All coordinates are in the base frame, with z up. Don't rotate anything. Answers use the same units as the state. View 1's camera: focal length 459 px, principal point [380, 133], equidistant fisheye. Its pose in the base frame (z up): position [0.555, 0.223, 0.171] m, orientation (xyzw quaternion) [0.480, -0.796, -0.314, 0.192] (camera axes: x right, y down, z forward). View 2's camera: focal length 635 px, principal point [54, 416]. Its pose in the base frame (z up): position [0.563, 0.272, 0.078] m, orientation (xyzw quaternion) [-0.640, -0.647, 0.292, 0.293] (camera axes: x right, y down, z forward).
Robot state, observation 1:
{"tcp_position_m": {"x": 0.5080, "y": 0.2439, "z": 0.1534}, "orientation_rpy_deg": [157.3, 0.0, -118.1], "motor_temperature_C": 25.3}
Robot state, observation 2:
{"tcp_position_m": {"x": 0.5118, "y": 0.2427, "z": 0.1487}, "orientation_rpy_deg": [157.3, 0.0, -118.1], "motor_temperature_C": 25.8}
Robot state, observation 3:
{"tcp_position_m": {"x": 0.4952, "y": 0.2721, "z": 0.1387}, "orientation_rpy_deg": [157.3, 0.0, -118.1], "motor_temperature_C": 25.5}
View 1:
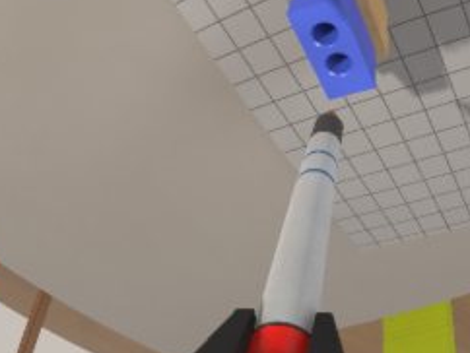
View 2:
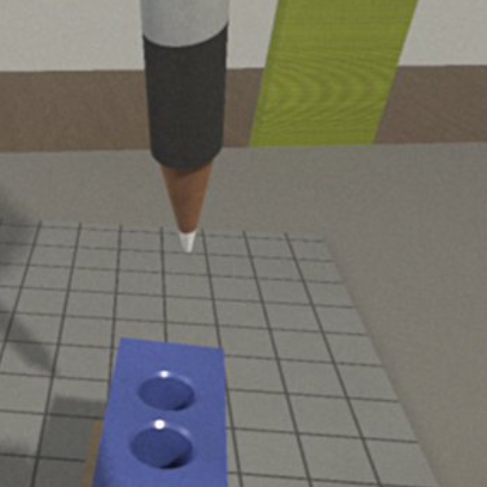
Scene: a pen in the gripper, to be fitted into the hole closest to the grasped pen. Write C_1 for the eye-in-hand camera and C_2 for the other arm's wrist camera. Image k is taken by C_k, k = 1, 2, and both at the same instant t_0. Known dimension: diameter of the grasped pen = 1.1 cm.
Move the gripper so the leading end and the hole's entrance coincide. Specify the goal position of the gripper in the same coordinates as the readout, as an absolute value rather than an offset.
{"x": 0.4940, "y": 0.2727, "z": 0.1047}
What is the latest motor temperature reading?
25.5 C
